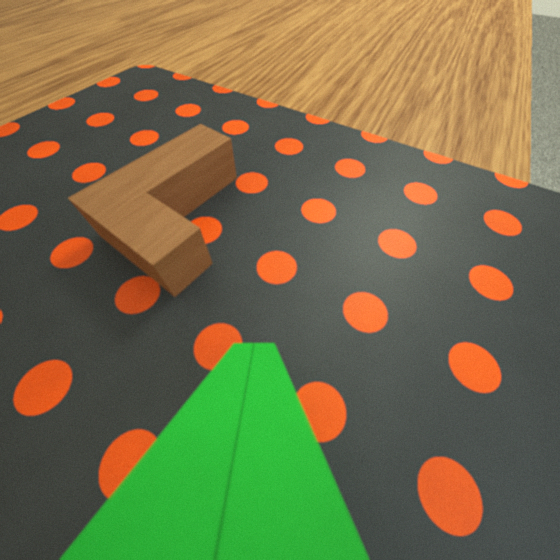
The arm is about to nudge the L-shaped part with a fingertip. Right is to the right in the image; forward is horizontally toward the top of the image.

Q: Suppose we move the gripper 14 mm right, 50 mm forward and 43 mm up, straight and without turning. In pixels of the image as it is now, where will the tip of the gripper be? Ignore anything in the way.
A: (297, 160)

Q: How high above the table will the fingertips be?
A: 49 mm

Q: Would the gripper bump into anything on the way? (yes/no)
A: no

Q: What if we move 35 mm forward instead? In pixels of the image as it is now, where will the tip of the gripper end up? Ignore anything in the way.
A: (258, 274)

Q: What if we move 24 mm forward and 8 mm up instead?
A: (256, 284)

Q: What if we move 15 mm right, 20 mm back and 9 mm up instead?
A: (302, 418)

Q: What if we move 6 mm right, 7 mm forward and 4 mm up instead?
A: (270, 334)

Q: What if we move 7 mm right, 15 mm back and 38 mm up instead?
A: (271, 377)
